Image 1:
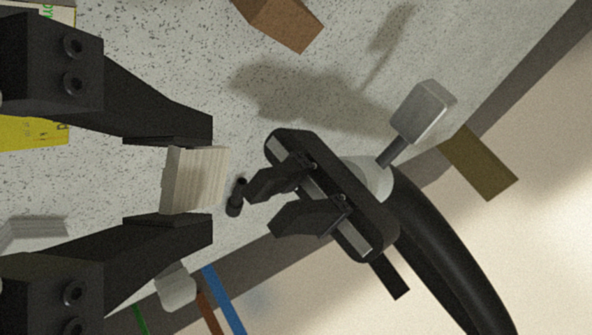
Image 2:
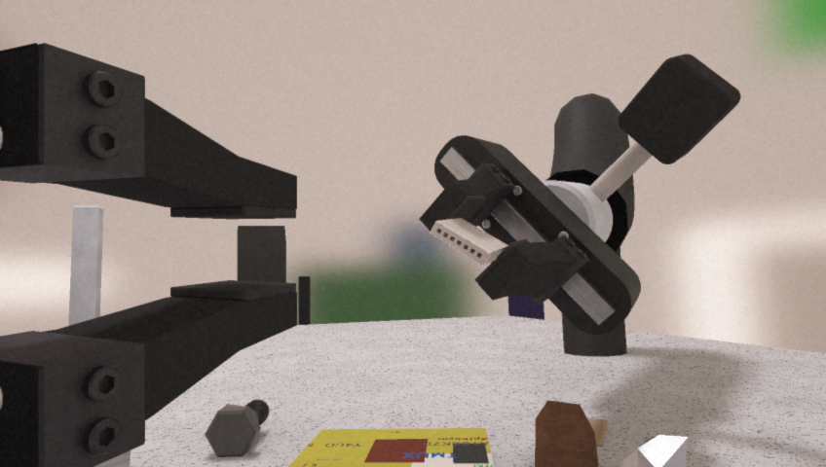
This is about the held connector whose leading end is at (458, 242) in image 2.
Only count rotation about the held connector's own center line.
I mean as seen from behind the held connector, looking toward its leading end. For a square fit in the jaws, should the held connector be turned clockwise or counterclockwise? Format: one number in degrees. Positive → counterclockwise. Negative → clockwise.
+15.5
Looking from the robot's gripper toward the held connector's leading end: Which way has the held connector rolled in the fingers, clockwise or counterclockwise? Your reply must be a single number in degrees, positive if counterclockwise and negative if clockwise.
-15.5
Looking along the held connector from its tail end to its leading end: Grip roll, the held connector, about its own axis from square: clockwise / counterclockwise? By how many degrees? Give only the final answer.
15.5 deg clockwise
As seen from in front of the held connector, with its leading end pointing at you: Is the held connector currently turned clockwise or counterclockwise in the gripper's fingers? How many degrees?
15.5 deg counterclockwise
